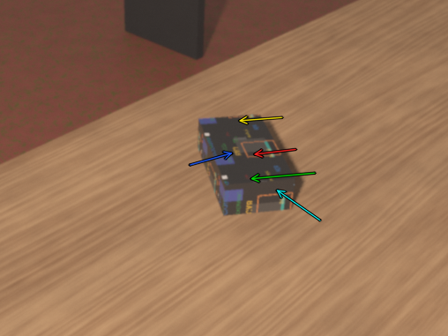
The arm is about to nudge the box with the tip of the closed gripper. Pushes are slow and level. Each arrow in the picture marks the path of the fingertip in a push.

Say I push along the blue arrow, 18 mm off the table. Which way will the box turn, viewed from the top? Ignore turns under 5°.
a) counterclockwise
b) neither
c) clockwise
c
